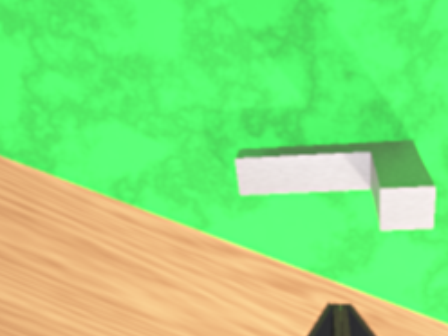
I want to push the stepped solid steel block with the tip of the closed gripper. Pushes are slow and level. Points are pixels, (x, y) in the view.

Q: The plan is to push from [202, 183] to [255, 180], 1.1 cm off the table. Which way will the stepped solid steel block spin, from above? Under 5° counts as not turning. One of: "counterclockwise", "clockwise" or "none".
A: none
